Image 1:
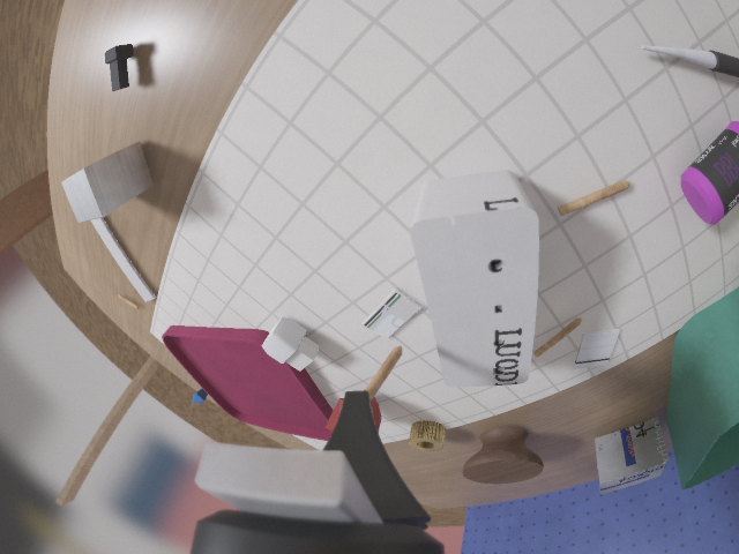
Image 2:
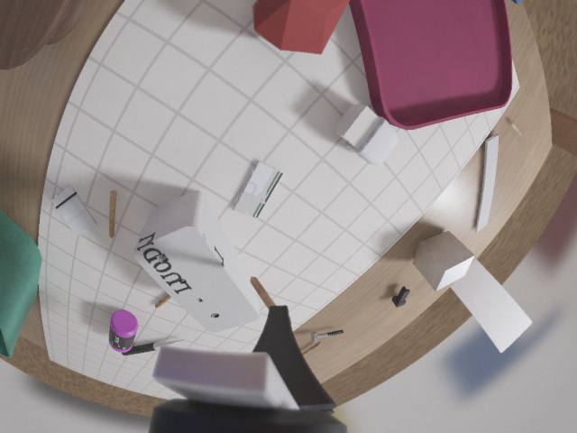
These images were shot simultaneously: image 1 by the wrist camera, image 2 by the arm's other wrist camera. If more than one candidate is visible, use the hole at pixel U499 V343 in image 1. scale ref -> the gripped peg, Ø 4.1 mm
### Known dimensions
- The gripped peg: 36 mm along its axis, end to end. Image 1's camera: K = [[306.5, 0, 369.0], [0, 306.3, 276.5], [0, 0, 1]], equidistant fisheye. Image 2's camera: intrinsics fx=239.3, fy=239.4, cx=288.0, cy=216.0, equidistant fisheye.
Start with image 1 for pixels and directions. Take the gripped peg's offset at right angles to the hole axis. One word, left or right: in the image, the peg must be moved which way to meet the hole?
right
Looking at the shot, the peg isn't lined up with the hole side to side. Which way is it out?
Left
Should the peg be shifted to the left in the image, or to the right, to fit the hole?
It should be shifted to the right.
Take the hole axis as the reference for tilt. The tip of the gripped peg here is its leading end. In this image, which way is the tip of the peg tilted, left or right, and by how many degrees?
Right, 18 degrees
